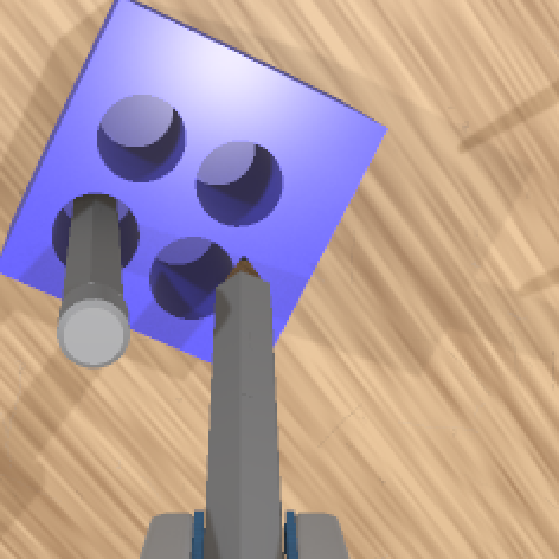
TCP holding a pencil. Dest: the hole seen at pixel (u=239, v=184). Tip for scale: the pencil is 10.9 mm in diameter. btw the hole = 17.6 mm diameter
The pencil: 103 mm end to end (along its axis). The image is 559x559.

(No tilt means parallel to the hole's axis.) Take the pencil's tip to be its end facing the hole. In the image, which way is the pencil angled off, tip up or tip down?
Tip up
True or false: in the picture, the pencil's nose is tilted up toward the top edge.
True
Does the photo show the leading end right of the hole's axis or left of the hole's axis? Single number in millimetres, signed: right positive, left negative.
-0.9
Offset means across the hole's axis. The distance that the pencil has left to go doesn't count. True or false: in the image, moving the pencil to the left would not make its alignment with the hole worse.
False
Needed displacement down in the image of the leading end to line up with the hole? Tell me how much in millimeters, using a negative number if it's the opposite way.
-11.5
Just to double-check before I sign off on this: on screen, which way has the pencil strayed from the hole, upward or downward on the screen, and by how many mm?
Downward, 11.5 mm
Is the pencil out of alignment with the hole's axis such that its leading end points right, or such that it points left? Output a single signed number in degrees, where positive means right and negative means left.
7
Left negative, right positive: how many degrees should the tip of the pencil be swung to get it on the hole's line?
-7°
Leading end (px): (243, 258)
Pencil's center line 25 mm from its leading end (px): (244, 322)
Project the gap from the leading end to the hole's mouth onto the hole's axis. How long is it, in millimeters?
Unclear when looking along the axis: about 8 to 31 mm. A look from the side would help.
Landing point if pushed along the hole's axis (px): (235, 240)
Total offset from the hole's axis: 11.5 mm
